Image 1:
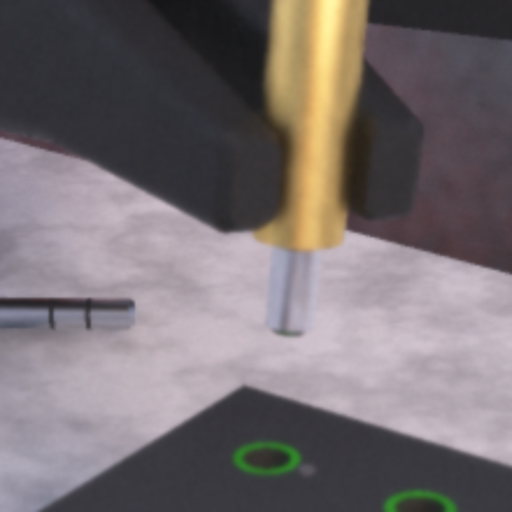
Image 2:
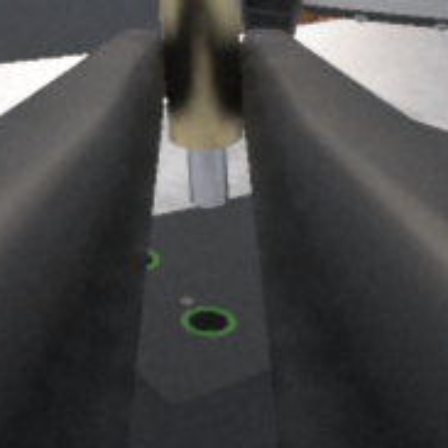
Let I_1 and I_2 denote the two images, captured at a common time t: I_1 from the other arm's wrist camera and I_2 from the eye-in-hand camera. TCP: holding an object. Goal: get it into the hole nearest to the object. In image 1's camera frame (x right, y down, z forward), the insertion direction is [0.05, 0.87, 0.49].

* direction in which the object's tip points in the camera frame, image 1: [-0.04, 0.92, 0.40]
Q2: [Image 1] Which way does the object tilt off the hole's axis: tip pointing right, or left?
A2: left
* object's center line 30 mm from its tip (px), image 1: [313, 66]
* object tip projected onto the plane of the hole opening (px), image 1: [286, 470]
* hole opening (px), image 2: [208, 321]
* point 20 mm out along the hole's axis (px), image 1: [268, 305]
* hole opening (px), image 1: [266, 458]
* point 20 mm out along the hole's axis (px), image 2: [218, 202]
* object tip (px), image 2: [209, 203]
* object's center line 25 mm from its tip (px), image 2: [201, 38]
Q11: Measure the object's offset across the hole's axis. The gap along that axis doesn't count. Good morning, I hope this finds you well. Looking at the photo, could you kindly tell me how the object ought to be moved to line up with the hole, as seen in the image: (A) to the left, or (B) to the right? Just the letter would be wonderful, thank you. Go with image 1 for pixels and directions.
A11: A
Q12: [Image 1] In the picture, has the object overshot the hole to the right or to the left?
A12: It has overshot to the right.
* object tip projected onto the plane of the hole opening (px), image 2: [201, 308]
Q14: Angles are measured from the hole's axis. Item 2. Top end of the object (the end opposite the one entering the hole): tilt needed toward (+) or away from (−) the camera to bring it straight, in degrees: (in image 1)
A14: 6.5°
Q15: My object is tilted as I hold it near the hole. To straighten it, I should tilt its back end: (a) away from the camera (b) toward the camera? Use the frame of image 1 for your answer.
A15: b
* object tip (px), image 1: [288, 331]
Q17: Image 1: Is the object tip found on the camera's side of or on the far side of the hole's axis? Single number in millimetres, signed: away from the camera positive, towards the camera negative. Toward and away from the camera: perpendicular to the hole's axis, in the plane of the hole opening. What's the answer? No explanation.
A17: -3.0
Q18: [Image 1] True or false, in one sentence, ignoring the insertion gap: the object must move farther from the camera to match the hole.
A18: True, it must move farther from the camera.
